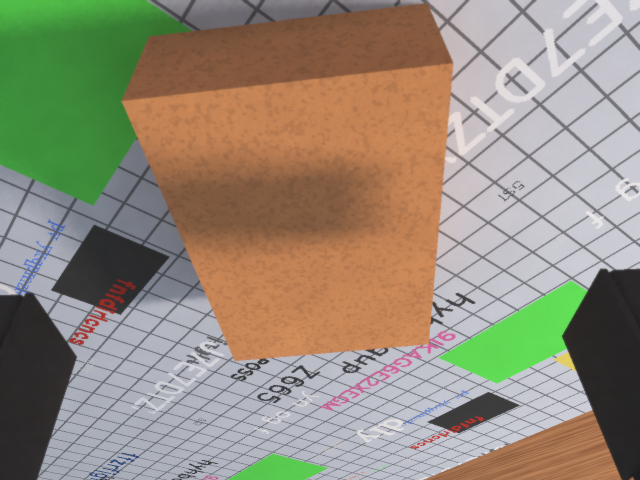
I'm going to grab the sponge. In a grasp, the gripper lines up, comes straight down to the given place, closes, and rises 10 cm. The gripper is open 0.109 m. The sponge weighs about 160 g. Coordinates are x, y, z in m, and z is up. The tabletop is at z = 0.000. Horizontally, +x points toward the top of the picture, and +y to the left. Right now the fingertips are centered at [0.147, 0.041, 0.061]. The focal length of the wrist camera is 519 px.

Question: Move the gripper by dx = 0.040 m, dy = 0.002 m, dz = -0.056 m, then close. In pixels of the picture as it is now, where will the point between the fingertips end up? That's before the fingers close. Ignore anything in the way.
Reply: [300, 8]

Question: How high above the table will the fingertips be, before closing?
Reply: 0.005 m

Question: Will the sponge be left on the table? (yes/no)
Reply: no

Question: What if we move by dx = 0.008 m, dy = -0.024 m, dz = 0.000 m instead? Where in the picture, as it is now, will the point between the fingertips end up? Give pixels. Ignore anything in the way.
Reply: [437, 287]
